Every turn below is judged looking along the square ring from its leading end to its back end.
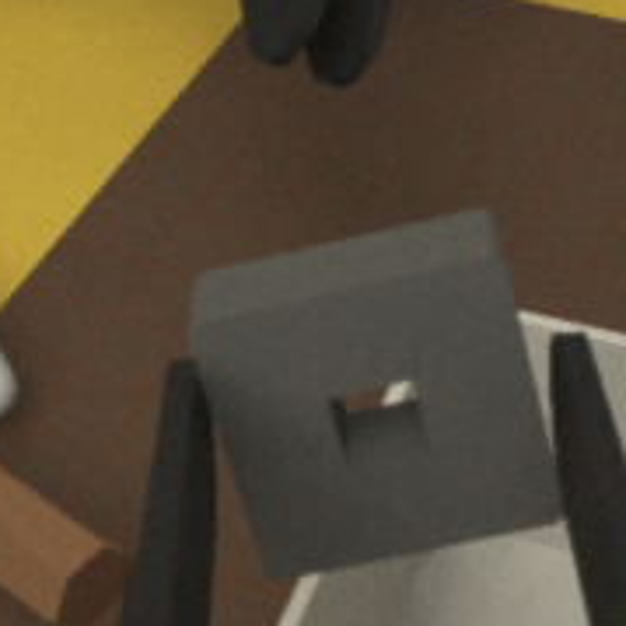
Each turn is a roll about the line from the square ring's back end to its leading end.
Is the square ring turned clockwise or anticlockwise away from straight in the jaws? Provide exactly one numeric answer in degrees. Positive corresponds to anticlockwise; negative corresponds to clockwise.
-10
